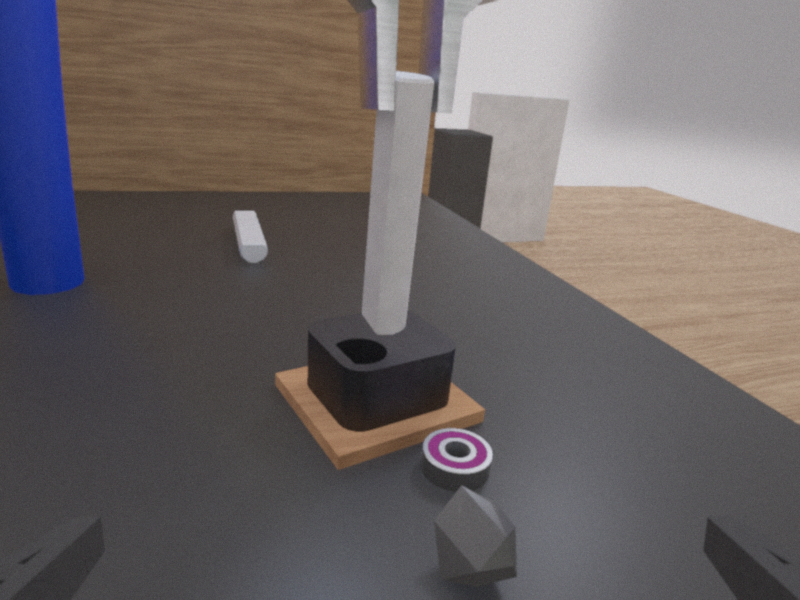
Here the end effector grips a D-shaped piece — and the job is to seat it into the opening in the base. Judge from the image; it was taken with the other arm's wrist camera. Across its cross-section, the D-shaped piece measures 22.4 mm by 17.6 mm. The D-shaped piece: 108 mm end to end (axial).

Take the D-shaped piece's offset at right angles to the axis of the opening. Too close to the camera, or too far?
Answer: Too far.

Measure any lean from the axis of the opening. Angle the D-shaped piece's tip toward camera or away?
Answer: toward

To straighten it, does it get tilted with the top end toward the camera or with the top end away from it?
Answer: Top away

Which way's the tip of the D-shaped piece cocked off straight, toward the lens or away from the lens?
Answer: Away

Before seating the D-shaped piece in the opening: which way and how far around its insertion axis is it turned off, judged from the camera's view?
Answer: clockwise 8°

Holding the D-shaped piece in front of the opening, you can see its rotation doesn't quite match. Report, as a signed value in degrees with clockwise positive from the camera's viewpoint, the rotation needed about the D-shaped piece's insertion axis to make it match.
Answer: -8 degrees

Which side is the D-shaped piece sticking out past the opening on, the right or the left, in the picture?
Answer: right

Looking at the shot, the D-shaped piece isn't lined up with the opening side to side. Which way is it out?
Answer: Right

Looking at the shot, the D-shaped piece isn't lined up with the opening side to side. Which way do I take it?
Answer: Left
